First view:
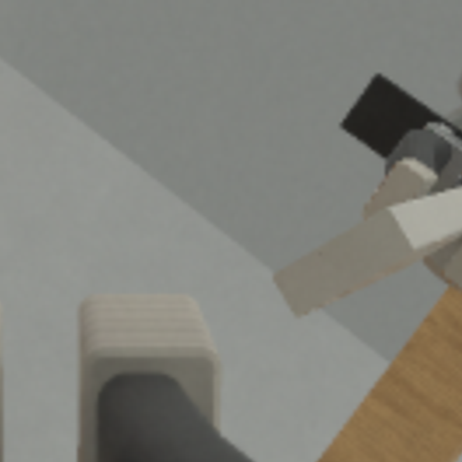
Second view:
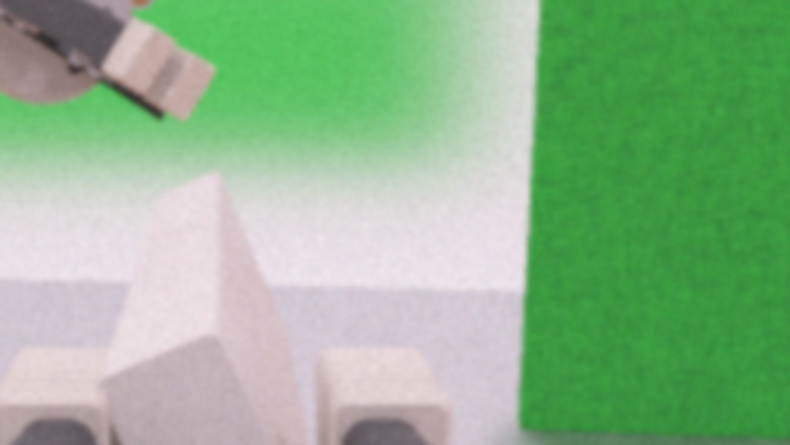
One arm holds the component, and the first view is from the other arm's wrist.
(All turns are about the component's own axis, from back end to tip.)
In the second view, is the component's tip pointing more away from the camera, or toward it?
away
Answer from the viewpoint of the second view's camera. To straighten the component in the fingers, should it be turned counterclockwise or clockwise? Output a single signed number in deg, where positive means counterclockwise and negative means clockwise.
-23.4
